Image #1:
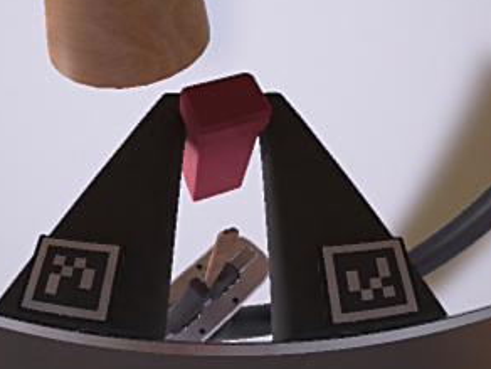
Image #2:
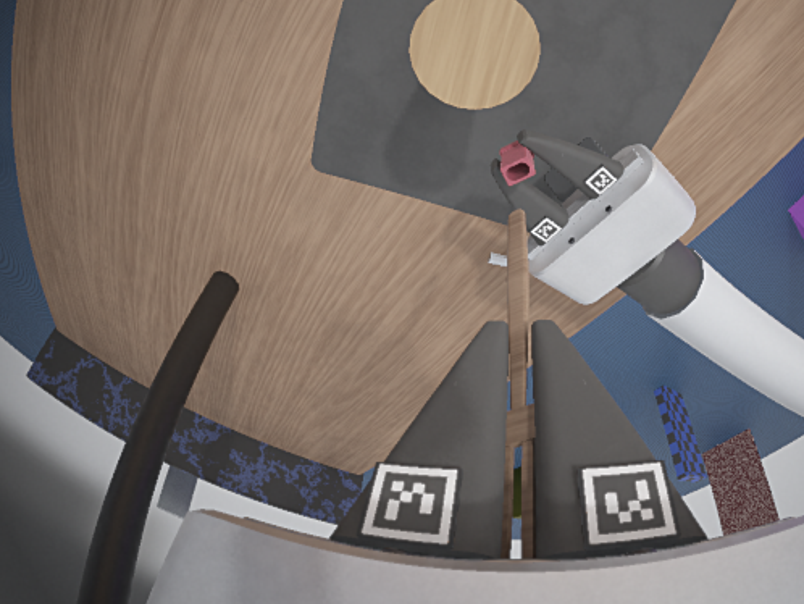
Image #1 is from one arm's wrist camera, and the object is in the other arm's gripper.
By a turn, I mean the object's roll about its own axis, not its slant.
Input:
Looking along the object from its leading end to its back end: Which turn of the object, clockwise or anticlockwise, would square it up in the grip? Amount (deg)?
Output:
anticlockwise, 26 degrees
